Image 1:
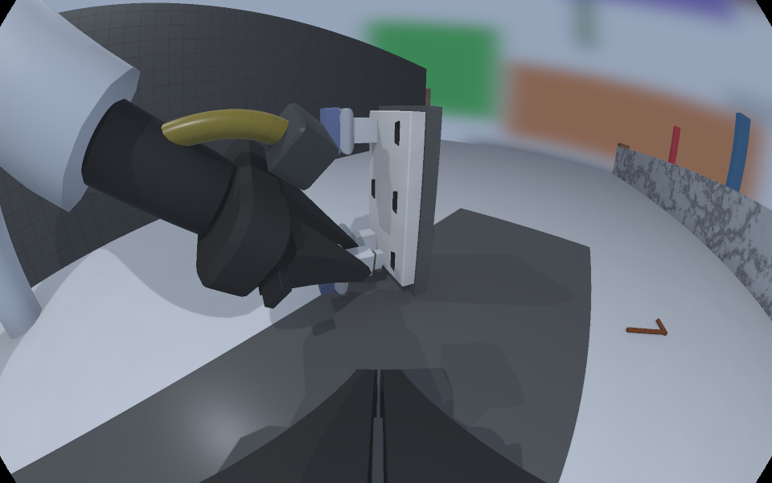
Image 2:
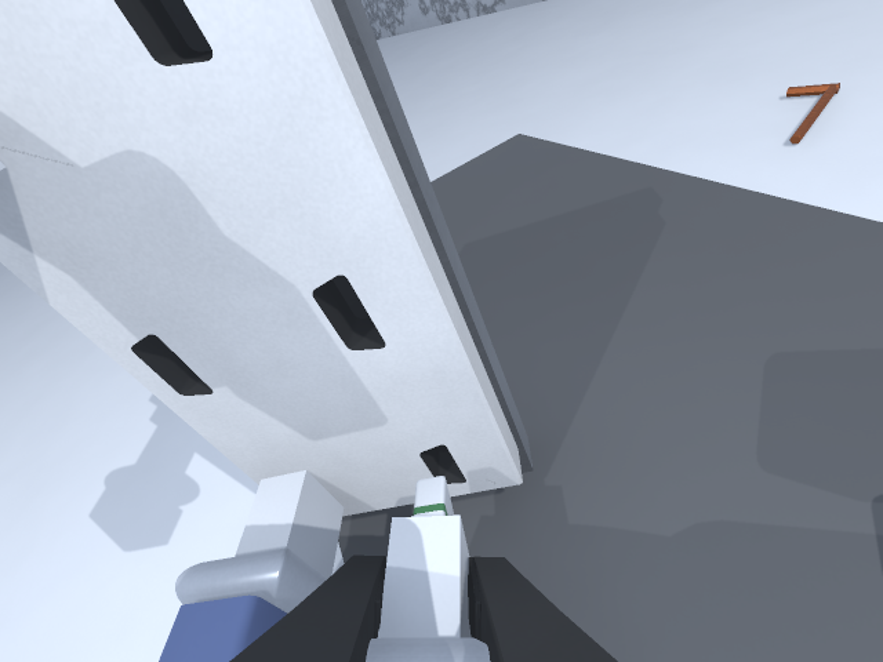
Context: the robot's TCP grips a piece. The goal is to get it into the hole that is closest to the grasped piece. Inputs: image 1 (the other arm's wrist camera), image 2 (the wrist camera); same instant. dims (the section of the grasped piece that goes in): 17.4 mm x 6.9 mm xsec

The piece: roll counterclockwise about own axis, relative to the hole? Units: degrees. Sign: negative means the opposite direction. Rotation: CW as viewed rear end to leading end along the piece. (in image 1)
-11.9

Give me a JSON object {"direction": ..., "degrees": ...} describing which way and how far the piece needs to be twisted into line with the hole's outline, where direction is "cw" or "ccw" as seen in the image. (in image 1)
{"direction": "ccw", "degrees": 11.9}

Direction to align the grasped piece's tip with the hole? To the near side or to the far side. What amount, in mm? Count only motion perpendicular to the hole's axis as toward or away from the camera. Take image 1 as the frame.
3.2 mm to the far side

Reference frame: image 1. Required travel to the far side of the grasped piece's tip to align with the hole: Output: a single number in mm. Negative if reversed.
+3.2

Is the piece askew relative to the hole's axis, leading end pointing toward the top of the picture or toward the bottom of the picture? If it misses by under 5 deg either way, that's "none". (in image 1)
none
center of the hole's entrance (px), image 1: (392, 260)
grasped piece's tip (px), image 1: (381, 257)
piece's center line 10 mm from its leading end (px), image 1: (369, 260)
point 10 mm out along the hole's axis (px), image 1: (382, 263)
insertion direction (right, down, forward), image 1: [0.90, -0.18, 0.40]
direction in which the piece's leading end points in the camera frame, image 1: [0.91, -0.17, 0.38]
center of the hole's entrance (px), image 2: (442, 466)
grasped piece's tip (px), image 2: (435, 495)
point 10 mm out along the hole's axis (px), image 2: (442, 503)
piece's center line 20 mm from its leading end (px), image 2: (431, 590)
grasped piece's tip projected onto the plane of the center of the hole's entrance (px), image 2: (436, 455)
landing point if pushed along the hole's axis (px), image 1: (393, 255)

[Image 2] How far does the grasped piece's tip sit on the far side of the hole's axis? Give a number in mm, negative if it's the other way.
-5.2

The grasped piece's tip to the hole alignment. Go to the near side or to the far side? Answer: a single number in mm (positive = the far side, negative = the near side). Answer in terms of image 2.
+5.2

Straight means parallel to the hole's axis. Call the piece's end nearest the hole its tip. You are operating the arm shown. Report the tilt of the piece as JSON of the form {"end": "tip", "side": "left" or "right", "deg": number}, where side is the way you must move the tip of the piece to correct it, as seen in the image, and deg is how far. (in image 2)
{"end": "tip", "side": "left", "deg": 1.8}
